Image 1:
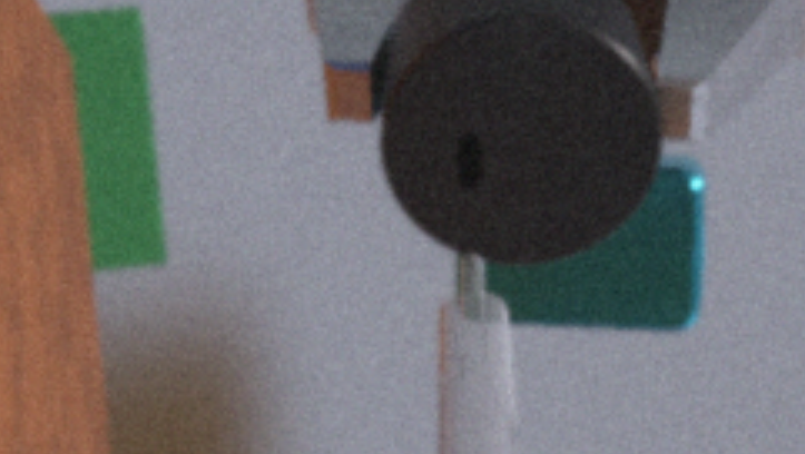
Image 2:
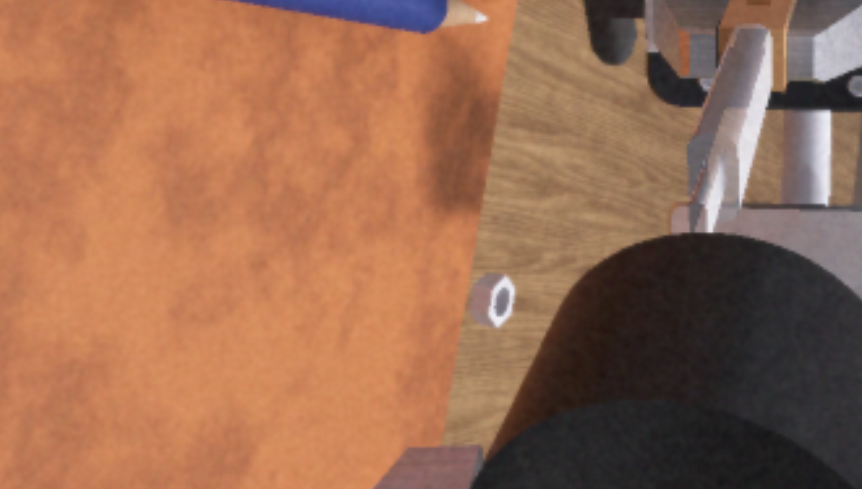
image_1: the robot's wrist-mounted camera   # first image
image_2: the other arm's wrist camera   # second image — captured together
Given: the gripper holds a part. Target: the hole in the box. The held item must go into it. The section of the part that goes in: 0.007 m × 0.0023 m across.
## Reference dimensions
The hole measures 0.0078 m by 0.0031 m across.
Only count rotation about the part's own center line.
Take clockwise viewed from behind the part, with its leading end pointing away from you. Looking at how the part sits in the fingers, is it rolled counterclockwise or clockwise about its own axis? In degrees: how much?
0°
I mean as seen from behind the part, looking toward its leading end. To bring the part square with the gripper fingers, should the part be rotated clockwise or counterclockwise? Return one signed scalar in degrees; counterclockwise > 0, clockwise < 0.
0
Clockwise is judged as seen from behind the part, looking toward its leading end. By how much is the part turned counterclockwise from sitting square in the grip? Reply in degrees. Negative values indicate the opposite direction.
0
